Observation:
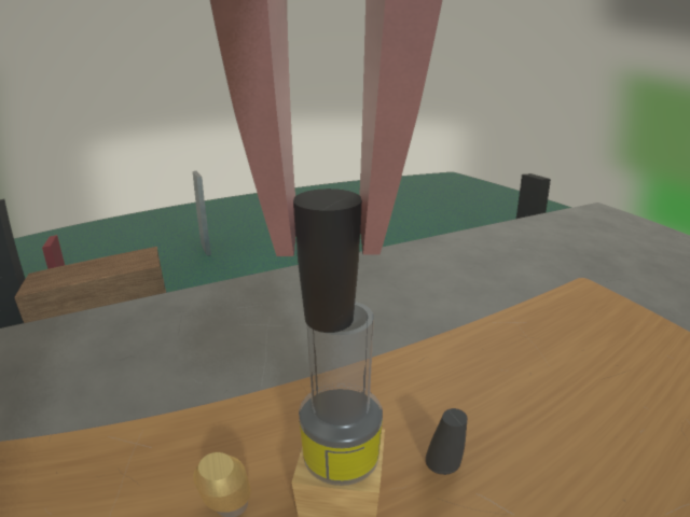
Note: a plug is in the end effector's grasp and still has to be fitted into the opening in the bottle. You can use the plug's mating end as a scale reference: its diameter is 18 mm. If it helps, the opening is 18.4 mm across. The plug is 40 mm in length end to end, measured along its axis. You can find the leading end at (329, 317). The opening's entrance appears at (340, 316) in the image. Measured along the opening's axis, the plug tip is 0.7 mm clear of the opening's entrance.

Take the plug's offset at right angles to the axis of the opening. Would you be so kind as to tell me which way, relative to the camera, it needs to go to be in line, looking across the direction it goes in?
Away from the camera

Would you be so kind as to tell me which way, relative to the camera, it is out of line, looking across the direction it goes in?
Toward the camera

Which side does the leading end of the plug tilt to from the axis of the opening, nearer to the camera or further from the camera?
Further

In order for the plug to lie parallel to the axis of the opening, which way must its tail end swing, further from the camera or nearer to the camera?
Further
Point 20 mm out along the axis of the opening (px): (339, 260)
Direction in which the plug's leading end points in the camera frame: [-0.01, 0.89, 0.46]
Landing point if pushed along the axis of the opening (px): (329, 319)
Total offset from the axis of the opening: 4.2 mm
